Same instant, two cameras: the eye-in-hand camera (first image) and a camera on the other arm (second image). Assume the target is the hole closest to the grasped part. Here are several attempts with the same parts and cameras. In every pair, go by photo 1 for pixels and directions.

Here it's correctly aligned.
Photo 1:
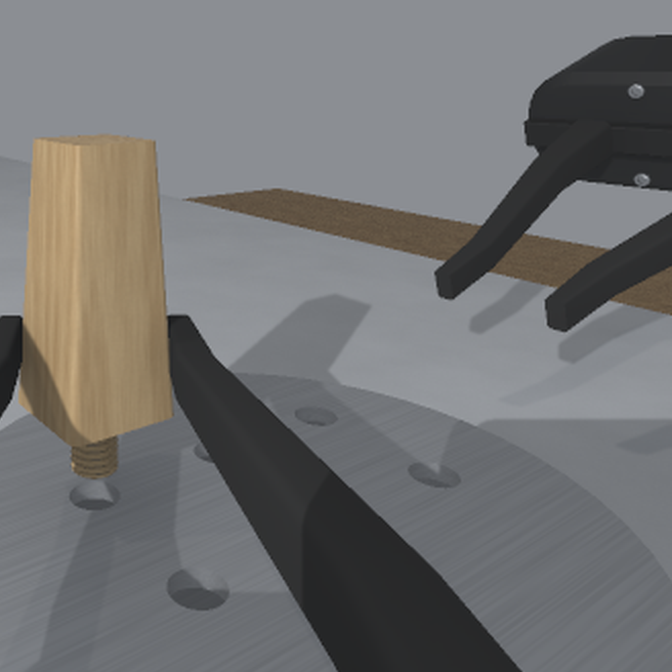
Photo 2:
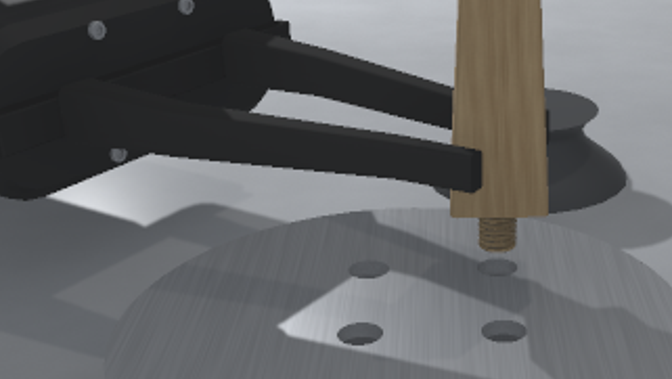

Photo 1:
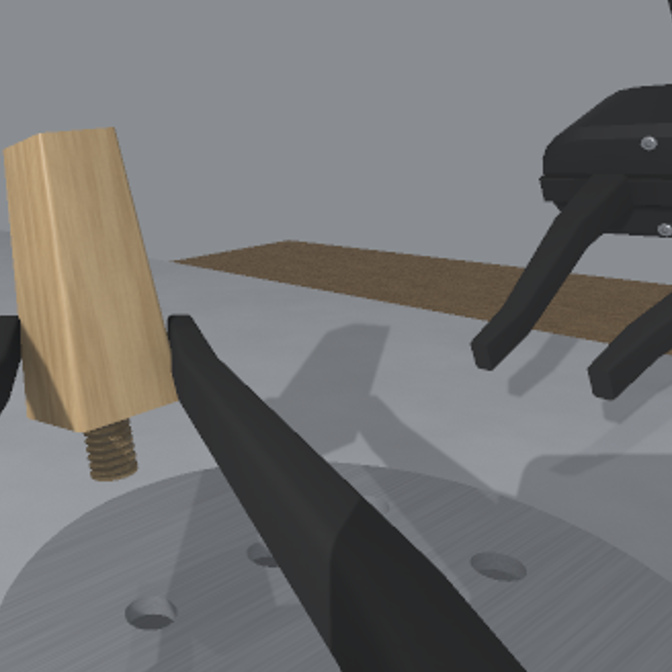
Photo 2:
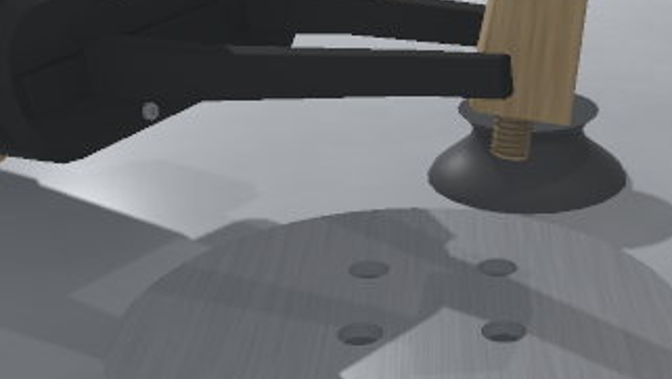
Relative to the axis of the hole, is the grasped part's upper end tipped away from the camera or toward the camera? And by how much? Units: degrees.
7 deg away
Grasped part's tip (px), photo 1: [114, 473]
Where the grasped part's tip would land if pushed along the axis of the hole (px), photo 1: [124, 614]

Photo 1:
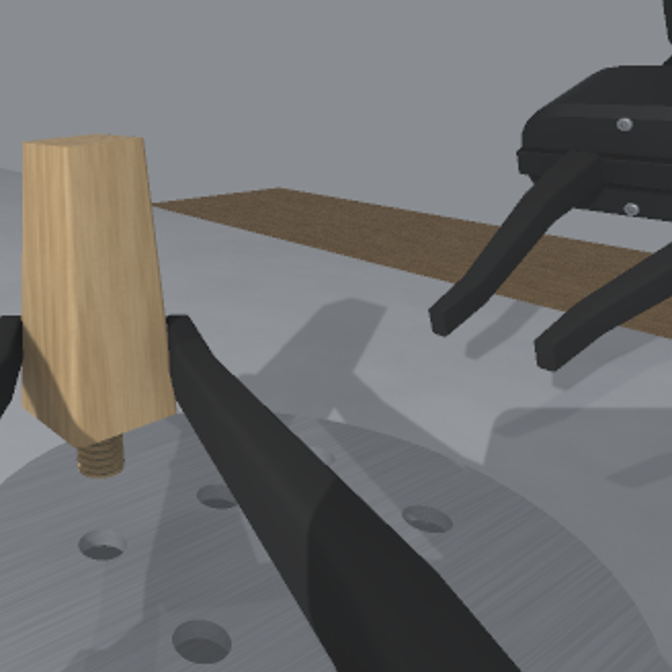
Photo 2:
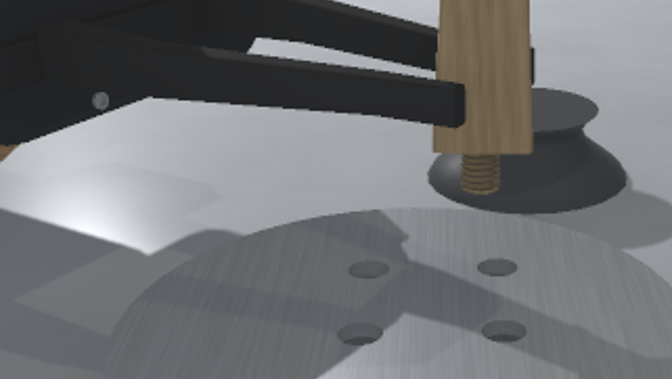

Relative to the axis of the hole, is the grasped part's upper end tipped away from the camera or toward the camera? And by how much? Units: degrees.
0 deg
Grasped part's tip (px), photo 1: [101, 466]
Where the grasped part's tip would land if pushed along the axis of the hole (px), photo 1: [102, 559]
